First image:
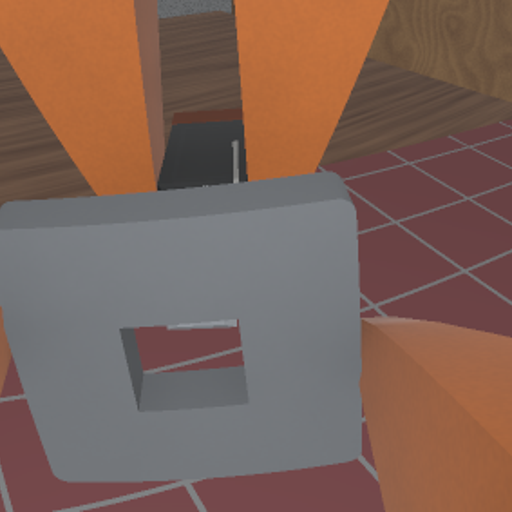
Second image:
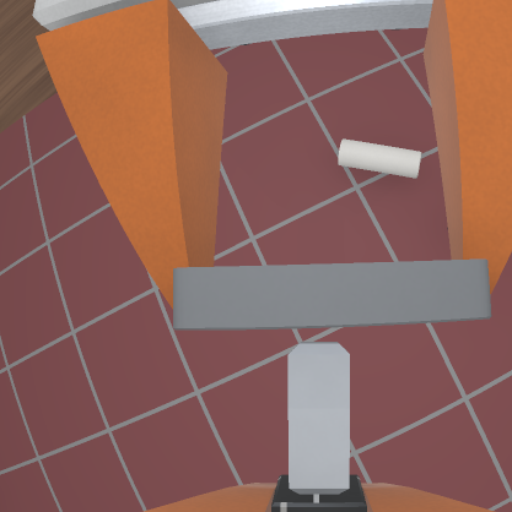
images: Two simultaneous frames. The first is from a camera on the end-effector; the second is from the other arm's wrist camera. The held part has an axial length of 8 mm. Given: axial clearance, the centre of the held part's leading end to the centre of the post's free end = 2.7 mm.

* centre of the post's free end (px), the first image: [198, 307]
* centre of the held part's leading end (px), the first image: [187, 331]
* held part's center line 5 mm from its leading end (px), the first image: [186, 353]
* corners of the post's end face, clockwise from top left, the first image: [172, 288], [220, 286], [224, 324], [177, 326]
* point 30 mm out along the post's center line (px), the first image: [185, 462]
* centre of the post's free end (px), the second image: [319, 342]
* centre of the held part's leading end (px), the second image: [327, 326]
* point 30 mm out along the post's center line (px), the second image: [319, 174]
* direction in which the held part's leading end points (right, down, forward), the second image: [0.03, 0.99, -0.16]
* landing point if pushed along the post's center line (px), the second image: [327, 342]
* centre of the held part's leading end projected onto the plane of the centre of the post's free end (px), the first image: [189, 320]
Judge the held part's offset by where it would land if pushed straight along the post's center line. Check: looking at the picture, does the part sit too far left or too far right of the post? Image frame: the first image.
Too far left
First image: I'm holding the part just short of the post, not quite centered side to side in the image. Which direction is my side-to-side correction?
Rightward.
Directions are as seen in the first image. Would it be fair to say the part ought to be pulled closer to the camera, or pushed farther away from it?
pulled
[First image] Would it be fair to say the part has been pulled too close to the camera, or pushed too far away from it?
pushed
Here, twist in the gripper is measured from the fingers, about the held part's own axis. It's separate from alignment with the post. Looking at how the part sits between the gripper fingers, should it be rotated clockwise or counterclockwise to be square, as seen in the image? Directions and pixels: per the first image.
Clockwise
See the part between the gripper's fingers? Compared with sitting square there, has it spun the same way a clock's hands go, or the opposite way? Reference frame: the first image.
It has spun the opposite way to a clock's hands, by 9.6°.
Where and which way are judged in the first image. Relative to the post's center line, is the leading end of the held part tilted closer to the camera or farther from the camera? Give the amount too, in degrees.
0.5 degrees closer
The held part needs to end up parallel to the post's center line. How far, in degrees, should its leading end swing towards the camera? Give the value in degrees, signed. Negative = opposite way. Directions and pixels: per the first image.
-0.5
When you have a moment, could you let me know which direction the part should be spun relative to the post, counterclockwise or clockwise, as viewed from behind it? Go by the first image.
Clockwise
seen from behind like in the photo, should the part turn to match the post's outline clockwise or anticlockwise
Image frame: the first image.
clockwise
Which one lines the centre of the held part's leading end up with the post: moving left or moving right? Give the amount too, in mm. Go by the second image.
1.5 mm left
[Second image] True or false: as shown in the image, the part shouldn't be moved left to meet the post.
False
